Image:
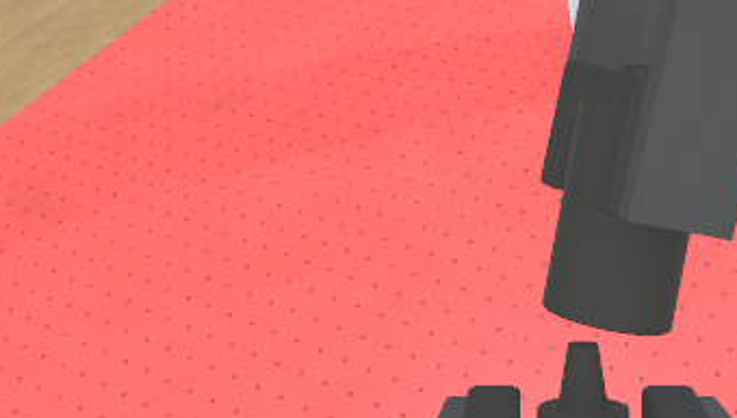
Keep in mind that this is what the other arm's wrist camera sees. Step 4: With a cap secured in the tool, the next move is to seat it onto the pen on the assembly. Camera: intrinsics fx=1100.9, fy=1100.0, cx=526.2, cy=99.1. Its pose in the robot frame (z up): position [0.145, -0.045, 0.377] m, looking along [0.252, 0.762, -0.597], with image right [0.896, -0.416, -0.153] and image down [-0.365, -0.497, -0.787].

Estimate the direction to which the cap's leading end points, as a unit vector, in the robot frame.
[-0.52, -0.40, -0.75]
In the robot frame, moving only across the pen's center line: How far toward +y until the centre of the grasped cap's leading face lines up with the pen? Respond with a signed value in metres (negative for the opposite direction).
-0.003
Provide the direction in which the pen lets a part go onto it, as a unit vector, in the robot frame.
[-0.36, -0.49, -0.79]
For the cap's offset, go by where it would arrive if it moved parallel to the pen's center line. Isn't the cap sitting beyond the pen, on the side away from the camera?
Yes
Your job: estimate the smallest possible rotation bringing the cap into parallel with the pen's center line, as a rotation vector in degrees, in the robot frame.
[-3, -8, 6]
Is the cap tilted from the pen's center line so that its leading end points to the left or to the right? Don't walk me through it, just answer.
Left
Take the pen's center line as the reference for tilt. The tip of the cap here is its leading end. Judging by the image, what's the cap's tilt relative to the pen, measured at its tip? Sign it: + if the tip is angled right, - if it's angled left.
-11°
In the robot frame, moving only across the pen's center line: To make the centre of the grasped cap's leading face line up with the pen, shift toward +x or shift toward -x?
-x
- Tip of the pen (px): [582, 344]
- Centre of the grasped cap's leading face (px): [606, 317]
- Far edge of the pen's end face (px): [583, 340]
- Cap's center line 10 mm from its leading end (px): [619, 245]
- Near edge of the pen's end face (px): [582, 347]
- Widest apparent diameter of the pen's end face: 31 px
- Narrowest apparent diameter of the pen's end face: 7 px
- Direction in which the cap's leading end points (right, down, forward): [-0.19, 0.98, 0.01]
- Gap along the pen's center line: 0.002 m
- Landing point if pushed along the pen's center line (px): [606, 334]
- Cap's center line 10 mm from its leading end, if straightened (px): [606, 244]
